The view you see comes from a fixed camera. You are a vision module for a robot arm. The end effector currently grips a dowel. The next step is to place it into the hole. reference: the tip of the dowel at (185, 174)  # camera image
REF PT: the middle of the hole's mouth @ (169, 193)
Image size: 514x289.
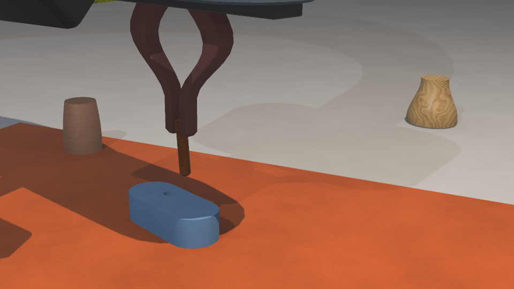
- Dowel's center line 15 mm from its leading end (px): (183, 145)
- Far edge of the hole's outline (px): (169, 191)
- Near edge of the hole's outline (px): (169, 195)
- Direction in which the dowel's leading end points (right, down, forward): [0.05, 0.96, 0.28]
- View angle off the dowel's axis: 72 degrees
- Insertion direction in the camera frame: [-0.01, 0.95, 0.30]
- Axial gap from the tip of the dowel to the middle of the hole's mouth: 11 mm
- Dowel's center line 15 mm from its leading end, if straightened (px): (184, 145)
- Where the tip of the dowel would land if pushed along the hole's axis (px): (185, 196)
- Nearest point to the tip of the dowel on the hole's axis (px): (168, 171)

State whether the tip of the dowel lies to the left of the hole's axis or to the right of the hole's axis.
Right

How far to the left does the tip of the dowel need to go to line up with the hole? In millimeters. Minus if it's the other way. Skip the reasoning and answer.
8

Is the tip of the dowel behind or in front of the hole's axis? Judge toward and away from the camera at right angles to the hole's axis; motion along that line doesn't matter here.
In front

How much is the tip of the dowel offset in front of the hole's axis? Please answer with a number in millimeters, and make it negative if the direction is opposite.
5

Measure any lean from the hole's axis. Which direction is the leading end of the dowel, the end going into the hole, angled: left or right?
right

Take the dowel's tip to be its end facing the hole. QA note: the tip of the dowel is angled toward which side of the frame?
Right
